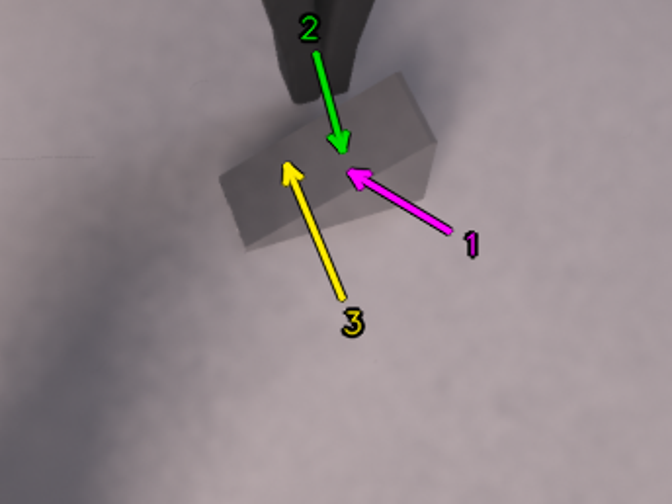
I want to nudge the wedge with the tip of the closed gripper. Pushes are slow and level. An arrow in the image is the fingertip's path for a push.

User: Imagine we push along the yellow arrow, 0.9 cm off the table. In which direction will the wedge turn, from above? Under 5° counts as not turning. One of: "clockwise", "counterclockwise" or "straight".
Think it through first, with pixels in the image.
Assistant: The push goes from (342, 298) to (287, 165).
In the image, it goes mostly up.
The center of mass is at (346, 164).
The push's line passes left of the center of mass.
Pushing up, left of the center of mass, turns it clockwise.
Answer: clockwise
